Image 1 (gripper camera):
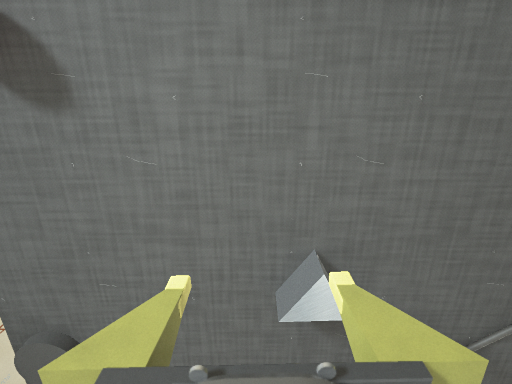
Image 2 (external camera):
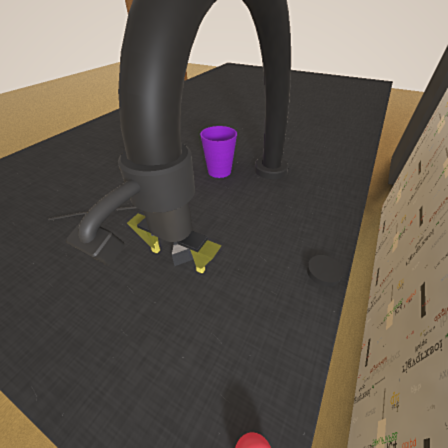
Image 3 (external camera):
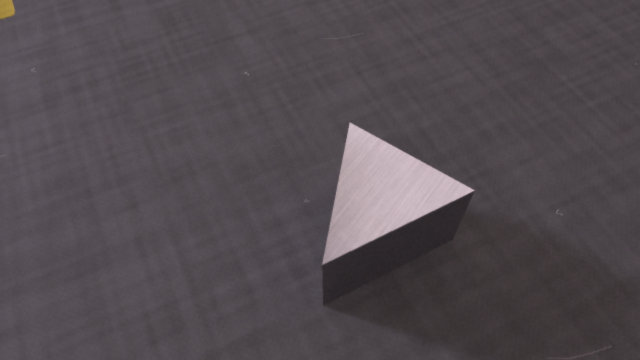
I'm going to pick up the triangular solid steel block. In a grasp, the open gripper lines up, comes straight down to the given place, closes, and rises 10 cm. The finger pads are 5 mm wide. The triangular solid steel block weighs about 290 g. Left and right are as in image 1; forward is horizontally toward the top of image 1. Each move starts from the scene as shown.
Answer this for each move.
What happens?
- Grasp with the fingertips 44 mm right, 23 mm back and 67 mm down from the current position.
The fingers miss it, and close on air.
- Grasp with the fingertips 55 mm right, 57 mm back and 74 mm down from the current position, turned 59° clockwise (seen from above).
It's held firmly, and lifts cleanly.
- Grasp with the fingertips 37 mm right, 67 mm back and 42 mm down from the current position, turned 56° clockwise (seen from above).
The fingers miss it, and close on air.
